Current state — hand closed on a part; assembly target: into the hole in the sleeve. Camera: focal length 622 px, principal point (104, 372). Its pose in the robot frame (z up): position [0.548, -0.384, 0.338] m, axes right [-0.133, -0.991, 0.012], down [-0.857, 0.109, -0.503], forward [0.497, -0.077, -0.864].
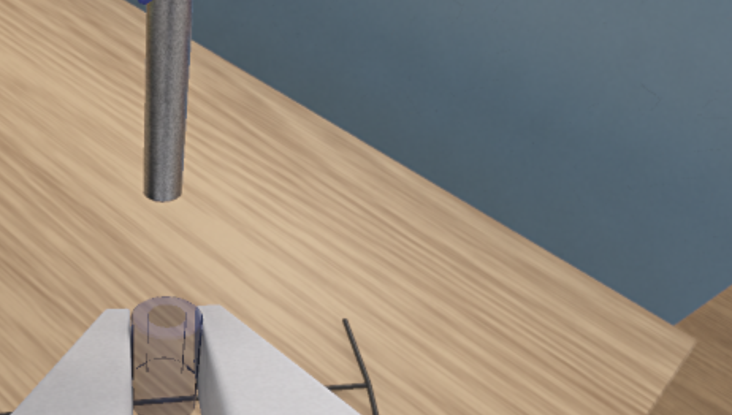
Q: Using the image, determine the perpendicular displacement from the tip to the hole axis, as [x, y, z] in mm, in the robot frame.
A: [3.1, -2.3, -1.0]

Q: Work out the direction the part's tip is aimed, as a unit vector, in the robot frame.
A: [-0.34, 0.01, -0.94]

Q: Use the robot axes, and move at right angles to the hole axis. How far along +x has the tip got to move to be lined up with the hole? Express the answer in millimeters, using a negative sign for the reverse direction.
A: 3.1

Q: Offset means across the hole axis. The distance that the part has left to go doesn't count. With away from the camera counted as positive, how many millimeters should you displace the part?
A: 3.7 mm

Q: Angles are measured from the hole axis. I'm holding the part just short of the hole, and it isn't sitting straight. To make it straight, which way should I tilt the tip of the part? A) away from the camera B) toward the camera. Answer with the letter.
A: A

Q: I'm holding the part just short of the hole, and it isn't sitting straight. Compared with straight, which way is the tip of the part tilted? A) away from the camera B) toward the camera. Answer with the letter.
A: B

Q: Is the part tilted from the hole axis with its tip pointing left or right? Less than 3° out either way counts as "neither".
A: neither

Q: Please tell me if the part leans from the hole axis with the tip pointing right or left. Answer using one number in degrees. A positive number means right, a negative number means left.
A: 0

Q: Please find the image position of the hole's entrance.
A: (167, 315)

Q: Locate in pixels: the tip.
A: (162, 195)

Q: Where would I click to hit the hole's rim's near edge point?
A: (166, 327)

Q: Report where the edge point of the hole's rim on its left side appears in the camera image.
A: (147, 315)

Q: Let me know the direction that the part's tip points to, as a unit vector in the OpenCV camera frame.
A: [0.02, 0.77, 0.64]

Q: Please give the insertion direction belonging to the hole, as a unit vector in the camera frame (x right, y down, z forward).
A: [0.03, 0.75, 0.66]

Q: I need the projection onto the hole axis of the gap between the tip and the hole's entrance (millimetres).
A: 25.7 mm

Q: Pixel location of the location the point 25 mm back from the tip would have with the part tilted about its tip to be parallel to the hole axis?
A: (168, 11)

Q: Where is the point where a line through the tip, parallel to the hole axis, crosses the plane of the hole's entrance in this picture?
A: (158, 327)
